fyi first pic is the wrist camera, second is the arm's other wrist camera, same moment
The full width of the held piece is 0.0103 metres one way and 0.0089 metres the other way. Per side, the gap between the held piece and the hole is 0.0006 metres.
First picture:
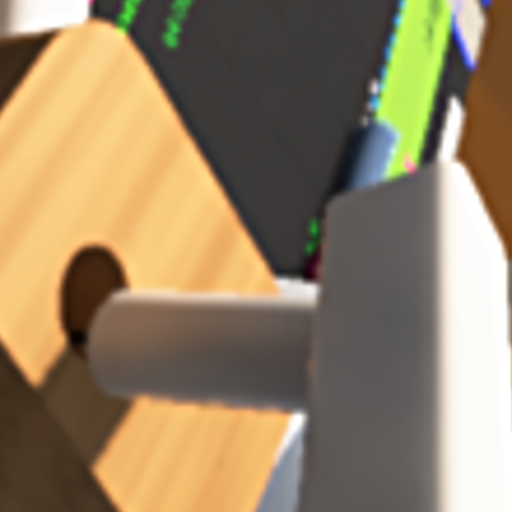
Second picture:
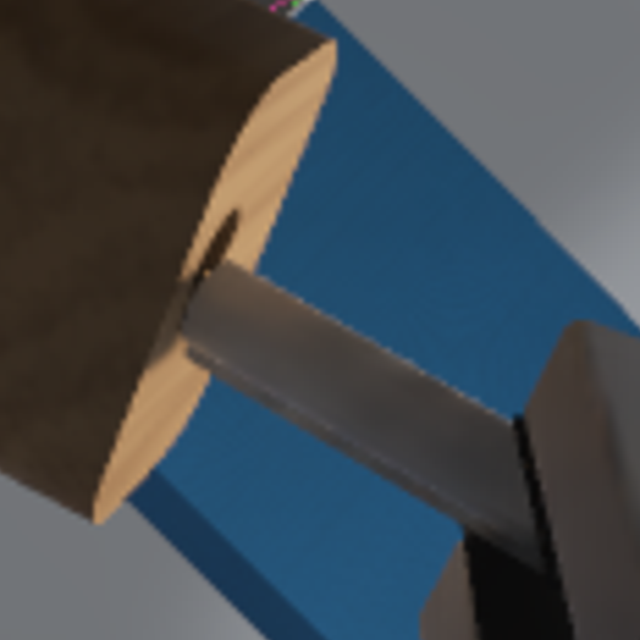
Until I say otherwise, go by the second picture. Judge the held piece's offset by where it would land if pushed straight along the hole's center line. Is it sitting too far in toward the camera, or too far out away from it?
Too far out away from it

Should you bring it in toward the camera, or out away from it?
In toward the camera

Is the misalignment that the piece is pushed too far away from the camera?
Yes

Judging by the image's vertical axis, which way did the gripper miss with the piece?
Down

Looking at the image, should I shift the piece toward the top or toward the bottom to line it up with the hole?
Shift it toward the top of the image.

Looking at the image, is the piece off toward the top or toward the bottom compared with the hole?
It's off toward the bottom of the image.

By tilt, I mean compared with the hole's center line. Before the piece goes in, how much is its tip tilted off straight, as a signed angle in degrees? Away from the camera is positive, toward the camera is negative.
+11°

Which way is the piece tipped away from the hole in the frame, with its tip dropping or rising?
rising

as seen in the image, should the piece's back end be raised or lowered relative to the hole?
it should be raised.

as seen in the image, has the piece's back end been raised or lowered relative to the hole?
it's been lowered.
